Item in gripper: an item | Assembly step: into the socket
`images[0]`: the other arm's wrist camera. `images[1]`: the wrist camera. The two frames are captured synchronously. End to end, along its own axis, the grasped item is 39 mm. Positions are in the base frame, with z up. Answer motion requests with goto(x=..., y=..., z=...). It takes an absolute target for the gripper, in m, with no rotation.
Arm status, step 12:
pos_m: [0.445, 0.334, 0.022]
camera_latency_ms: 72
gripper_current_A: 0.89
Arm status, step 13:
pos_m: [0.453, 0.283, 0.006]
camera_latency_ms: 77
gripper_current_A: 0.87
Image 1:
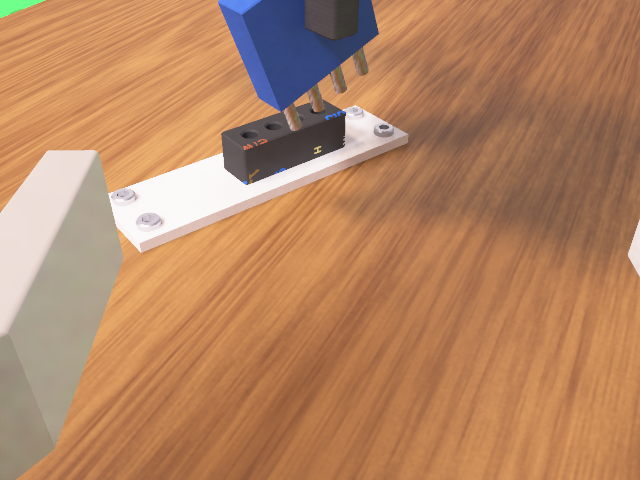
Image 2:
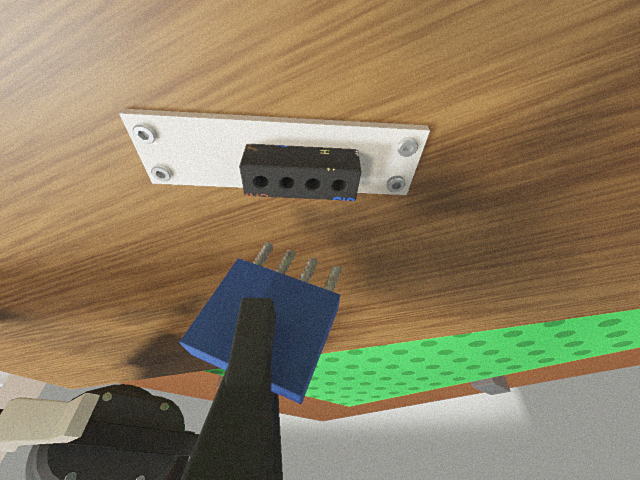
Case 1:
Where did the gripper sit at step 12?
[0.445, 0.334, 0.022]

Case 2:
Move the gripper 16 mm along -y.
goto(x=0.453, y=0.267, z=0.006)
